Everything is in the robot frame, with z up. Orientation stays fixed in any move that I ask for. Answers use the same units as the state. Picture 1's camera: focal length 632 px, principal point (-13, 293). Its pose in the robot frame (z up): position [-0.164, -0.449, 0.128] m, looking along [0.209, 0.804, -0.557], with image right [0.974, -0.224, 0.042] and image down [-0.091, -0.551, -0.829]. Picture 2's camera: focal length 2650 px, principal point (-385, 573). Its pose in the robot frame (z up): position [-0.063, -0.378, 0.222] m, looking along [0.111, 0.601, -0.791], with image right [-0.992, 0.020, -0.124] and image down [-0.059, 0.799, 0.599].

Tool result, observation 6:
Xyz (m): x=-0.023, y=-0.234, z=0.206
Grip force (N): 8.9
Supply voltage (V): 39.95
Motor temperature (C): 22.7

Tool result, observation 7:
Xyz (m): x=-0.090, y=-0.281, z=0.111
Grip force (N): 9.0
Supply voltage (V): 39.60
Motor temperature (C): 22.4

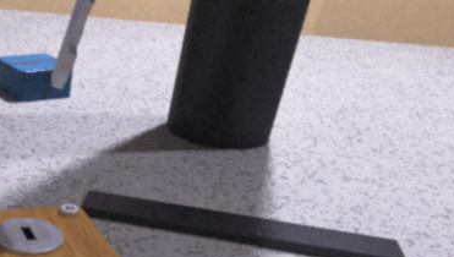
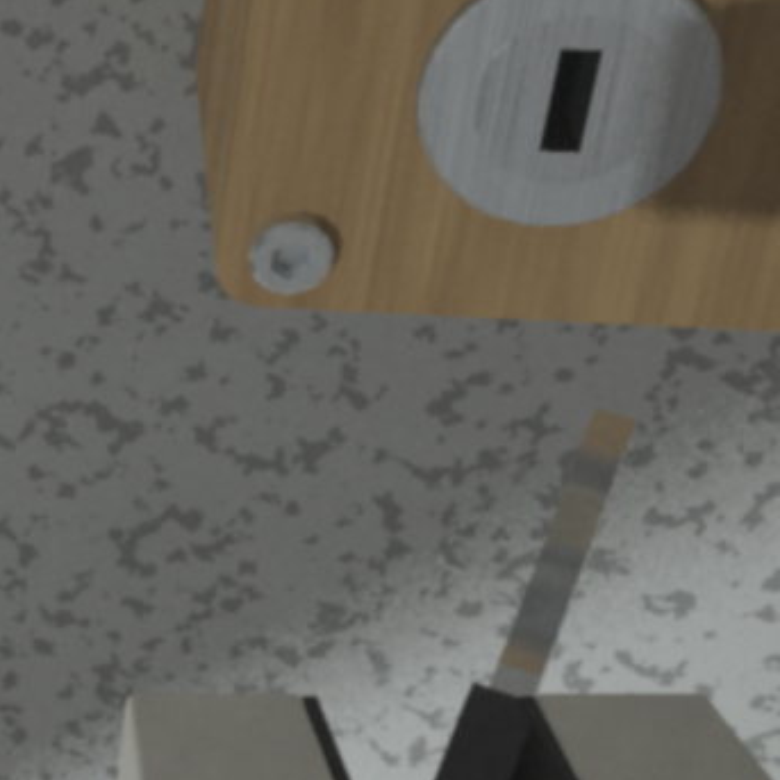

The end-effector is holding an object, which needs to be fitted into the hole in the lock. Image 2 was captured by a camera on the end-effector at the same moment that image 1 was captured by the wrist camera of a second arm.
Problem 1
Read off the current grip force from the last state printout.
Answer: 9.0 N
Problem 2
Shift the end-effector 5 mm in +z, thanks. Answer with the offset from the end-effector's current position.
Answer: x=0.000, y=0.000, z=0.005
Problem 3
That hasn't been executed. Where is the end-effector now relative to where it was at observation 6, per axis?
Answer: x=-0.067, y=-0.047, z=-0.095
